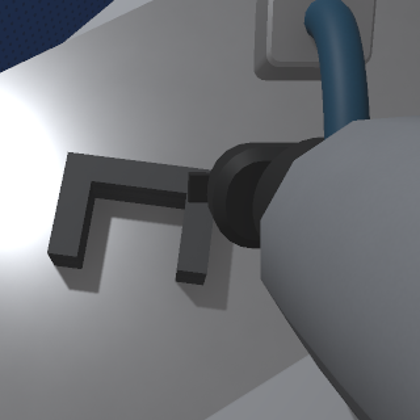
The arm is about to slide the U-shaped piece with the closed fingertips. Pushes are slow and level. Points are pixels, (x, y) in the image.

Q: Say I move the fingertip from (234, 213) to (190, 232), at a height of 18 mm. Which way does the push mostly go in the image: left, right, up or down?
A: left

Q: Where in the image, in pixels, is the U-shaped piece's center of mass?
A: (137, 207)

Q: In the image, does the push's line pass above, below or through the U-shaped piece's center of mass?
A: Below it

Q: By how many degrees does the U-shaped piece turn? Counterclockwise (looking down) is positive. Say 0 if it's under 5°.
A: -10
